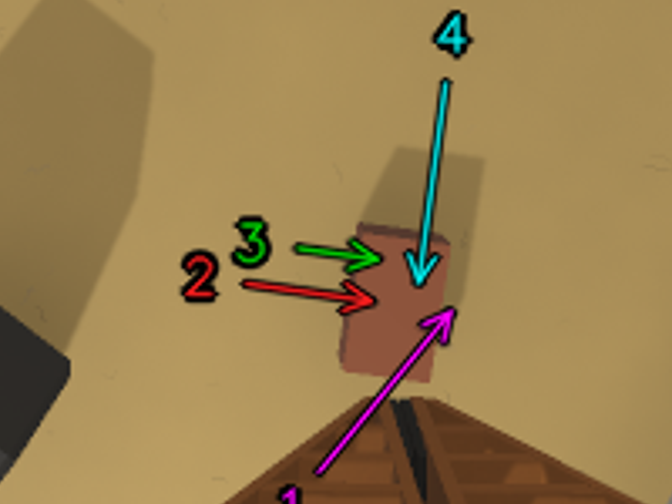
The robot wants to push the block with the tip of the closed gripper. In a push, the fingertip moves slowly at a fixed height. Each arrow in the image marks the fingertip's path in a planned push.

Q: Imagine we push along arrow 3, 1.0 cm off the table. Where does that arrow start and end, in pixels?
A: From [297, 248] to [377, 259]

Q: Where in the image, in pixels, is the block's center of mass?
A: [393, 301]

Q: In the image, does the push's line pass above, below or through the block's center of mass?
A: Above it

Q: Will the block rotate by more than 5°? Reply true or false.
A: true
